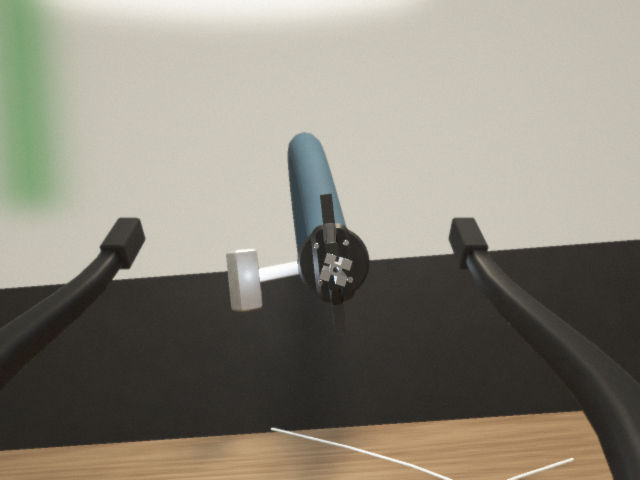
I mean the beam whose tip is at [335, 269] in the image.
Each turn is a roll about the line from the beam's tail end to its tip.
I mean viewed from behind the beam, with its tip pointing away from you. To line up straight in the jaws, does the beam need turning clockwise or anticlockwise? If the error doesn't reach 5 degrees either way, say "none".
Clockwise
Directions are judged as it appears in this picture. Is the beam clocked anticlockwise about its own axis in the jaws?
No
